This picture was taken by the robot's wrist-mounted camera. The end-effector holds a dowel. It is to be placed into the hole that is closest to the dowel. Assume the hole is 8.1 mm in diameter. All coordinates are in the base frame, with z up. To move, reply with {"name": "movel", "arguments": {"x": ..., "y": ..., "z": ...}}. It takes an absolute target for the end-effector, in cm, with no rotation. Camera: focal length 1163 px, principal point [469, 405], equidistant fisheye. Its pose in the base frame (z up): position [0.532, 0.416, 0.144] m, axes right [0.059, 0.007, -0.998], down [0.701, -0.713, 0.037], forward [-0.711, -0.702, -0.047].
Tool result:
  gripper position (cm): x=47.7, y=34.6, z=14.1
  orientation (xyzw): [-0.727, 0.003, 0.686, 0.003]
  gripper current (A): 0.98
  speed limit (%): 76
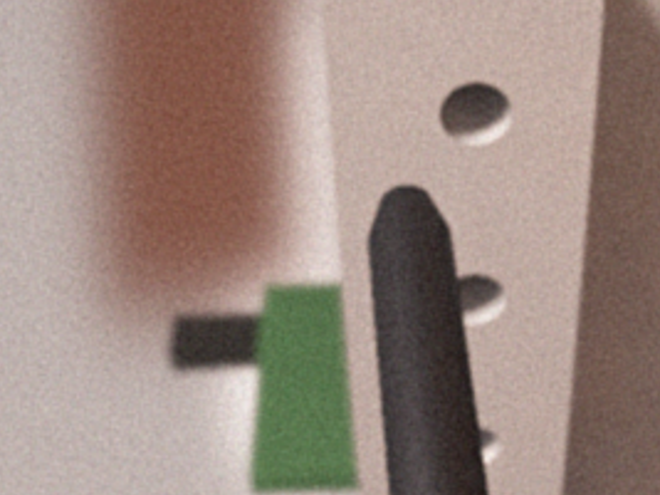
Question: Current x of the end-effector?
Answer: 47.7
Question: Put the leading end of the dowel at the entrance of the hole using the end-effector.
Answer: {"name": "movel", "arguments": {"x": 45.6, "y": 34.4, "z": 13.3}}
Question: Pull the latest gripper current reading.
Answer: 0.98 A
